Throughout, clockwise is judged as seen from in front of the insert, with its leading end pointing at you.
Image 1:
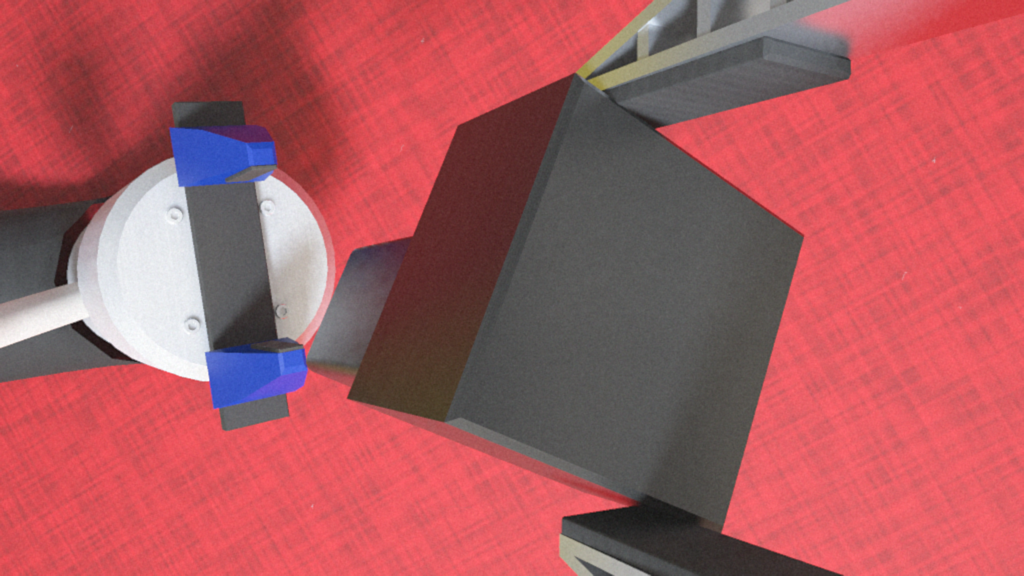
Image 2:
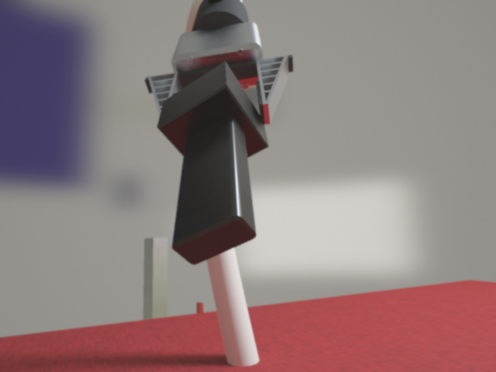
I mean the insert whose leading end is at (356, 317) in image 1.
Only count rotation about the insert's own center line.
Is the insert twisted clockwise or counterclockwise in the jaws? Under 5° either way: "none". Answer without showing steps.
counterclockwise

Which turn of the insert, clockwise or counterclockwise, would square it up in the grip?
clockwise
